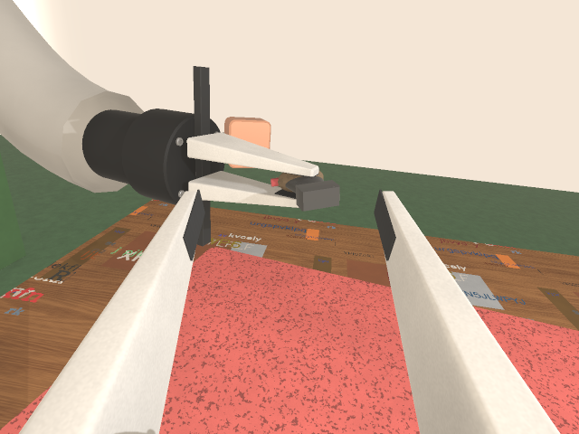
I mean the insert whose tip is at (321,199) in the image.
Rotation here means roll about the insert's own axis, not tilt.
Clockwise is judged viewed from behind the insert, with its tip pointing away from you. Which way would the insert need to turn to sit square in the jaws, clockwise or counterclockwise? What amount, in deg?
Counterclockwise, 8 degrees

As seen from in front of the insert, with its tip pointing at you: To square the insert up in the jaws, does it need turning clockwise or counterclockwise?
Clockwise
